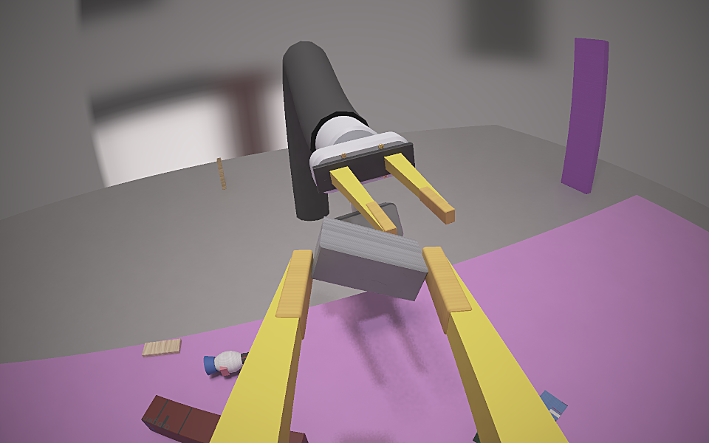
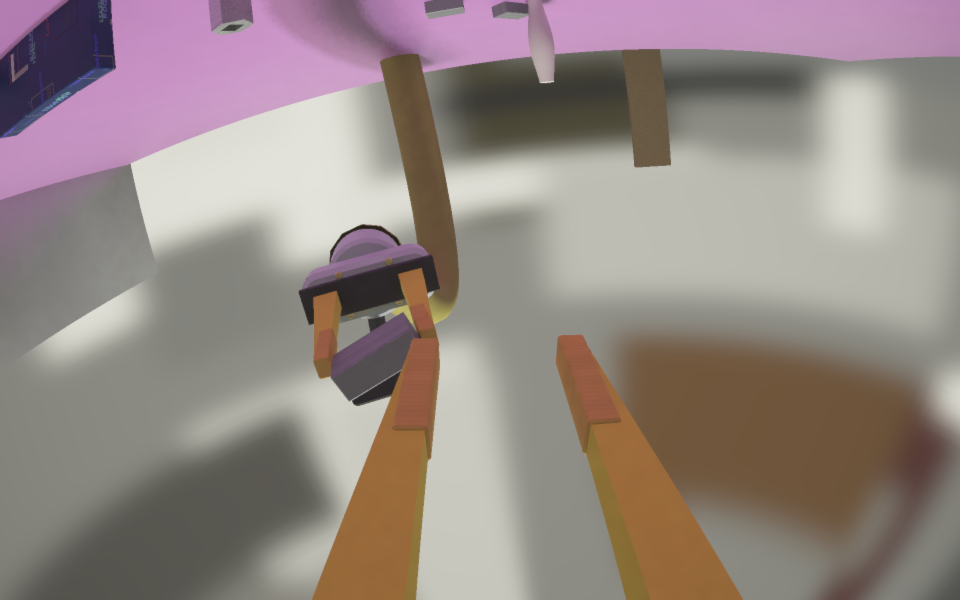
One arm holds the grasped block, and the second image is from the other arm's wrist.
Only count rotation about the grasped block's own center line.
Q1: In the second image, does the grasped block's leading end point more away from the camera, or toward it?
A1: toward
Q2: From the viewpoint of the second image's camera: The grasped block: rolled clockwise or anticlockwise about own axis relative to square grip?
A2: anticlockwise
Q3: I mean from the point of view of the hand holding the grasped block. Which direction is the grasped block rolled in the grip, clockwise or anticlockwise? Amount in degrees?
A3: clockwise, 17 degrees
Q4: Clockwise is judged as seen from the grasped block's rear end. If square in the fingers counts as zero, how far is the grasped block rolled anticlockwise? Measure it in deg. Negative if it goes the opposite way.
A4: -17
